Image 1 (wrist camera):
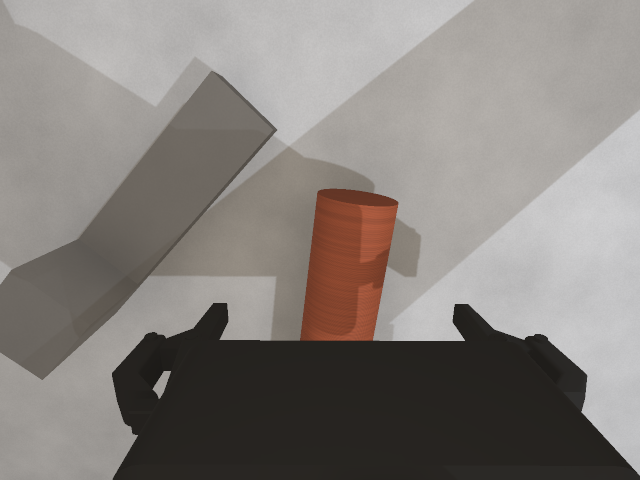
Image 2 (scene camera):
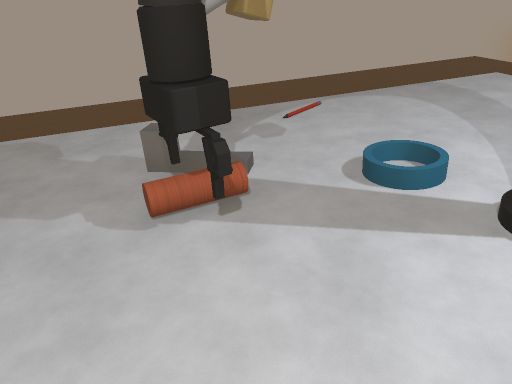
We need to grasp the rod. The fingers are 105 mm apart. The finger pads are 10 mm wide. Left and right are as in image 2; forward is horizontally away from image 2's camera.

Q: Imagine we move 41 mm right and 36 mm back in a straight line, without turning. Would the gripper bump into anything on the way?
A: Yes.
